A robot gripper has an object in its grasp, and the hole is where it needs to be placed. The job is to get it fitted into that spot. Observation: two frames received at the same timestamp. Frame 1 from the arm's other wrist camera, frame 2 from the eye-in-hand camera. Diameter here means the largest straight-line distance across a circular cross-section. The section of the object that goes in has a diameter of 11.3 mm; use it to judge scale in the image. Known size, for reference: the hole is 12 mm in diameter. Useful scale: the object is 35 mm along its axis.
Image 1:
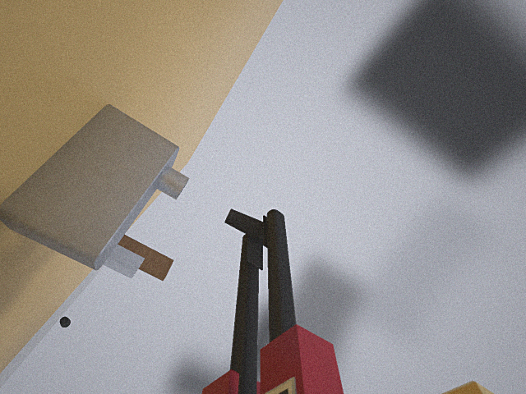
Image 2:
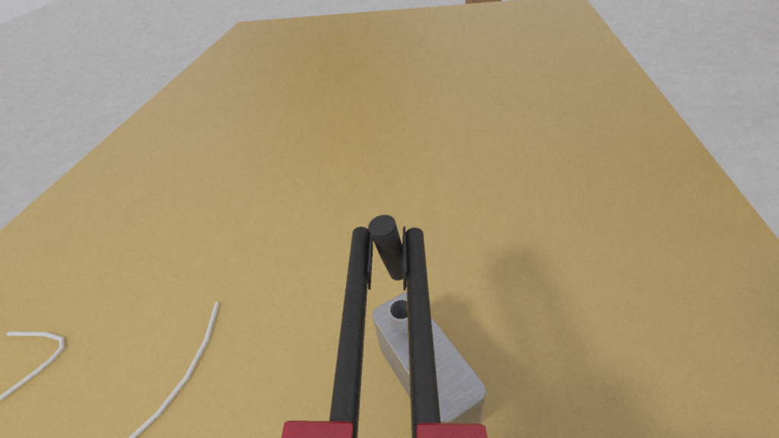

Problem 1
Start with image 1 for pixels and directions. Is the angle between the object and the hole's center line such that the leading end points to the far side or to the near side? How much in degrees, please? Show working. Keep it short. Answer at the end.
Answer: If it were straight, the object would be seen about 98° from end-on
It's seen about 93° from end-on
Its back end leans 98 - 93 = 5° to the near side, so its leading end points to the far side
Final answer: Far side, 5 deg
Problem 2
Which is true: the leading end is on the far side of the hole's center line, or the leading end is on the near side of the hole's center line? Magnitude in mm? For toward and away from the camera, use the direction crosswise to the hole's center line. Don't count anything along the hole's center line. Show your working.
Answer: Image 1: leading end at (227, 215), hole at (182, 189)
Image 2: leading end at (398, 272), hole at (401, 309)
Let g be the gap along the axis, d the offset away from image 1's camera, and s the offset downward in image 1
s ≈ 0.2 mm
In image 1 it looks 30.4 mm out along the axis: 1.0 g + 0.03 d = 30.4
In image 2 it looks 17.6 mm out along the axis: 0.53 g + 0.66 d - 0.53 s = 17.6
Solving: g = 30.3 mm, d = 2.5 mm
Final answer: Far side, 2.5 mm
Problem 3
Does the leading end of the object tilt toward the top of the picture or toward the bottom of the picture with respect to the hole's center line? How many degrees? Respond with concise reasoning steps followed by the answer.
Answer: Leading end at (227, 215)
20 mm back along its center line: (257, 229)
If it were straight, that would be at (255, 231)
The difference has a component of 2.9 px toward the top of the picture
At about 1.64 px/mm, that's 2.9 / 1.64 = 1.8 mm
Its back end leans asin(1.8 / 20) = 5° that way, so its leading end points toward the bottom of the picture
Final answer: Down, 5 deg
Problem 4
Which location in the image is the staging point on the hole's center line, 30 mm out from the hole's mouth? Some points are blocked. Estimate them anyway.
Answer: (227, 215)
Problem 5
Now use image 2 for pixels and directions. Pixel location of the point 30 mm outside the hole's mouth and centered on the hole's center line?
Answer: (396, 276)
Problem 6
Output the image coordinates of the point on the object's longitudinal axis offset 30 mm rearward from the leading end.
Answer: (384, 233)
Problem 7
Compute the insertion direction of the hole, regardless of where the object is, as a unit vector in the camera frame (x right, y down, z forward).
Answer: [0.11, 0.70, 0.70]
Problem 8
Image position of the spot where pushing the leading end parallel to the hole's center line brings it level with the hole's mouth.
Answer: (403, 306)
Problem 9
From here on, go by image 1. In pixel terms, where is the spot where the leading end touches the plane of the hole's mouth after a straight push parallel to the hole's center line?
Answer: (182, 189)
